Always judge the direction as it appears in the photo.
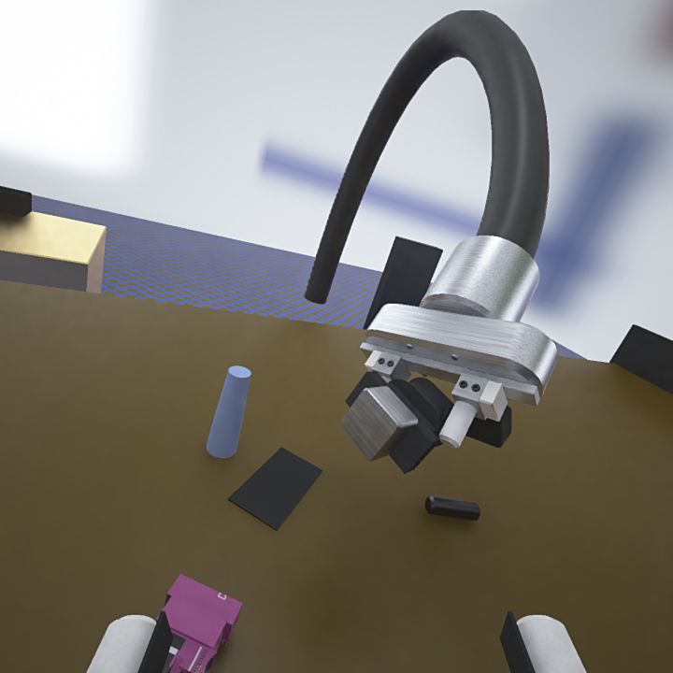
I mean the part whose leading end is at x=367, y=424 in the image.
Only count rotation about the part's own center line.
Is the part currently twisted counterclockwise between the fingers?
no

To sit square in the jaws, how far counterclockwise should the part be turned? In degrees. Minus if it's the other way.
29
